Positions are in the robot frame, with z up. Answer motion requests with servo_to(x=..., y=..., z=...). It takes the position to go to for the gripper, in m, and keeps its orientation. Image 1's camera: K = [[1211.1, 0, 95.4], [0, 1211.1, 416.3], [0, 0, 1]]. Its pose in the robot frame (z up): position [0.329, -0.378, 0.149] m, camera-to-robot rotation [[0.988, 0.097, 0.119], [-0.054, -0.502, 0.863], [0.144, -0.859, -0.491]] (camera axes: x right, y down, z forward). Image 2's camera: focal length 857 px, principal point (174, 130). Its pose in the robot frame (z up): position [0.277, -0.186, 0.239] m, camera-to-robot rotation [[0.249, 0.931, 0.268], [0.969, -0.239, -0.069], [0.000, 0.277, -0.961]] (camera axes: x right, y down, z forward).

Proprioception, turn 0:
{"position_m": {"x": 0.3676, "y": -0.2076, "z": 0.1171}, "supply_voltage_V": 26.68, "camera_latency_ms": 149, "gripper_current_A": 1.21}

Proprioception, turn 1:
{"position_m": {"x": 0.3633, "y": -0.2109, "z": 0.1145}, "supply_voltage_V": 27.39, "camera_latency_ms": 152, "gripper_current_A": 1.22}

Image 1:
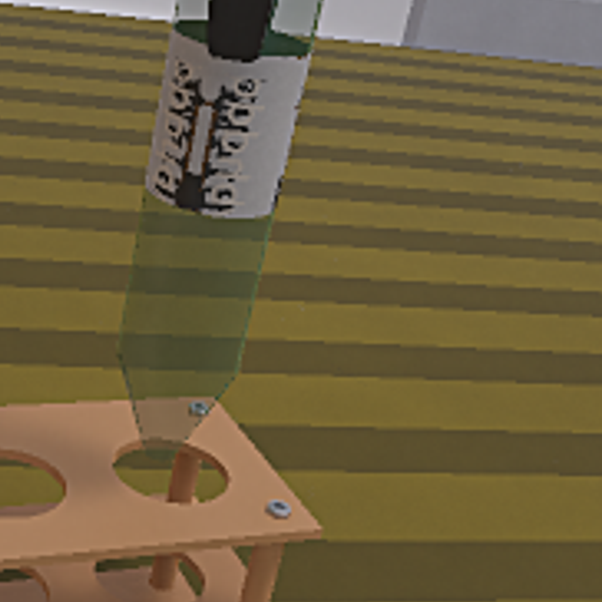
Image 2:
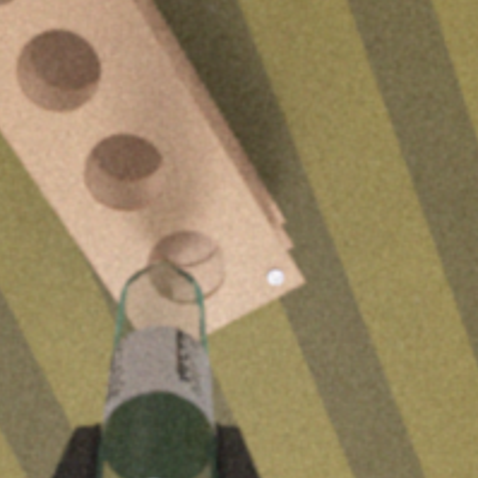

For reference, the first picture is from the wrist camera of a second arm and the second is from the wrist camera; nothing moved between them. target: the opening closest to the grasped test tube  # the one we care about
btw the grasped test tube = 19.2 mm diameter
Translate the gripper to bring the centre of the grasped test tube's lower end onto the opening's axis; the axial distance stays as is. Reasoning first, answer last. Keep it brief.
Now at {"x": 0.3633, "y": -0.2109, "z": 0.1145}
Move by {"x": 0.0037, "y": 0.0051, "z": 0.0000}
x: 0.3633 + 0.0037 = 0.3670
y: -0.2109 + 0.0051 = -0.2058
z: 0.1145 + 0.0000 = 0.1145
Answer: servo_to(x=0.3670, y=-0.2058, z=0.1145)
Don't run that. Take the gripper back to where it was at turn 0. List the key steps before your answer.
Now at {"x": 0.3633, "y": -0.2109, "z": 0.1145}
Move by {"x": 0.0043, "y": 0.0033, "z": 0.0026}
x: 0.3633 + 0.0043 = 0.3676
y: -0.2109 + 0.0033 = -0.2076
z: 0.1145 + 0.0026 = 0.1171
Answer: servo_to(x=0.3676, y=-0.2076, z=0.1171)
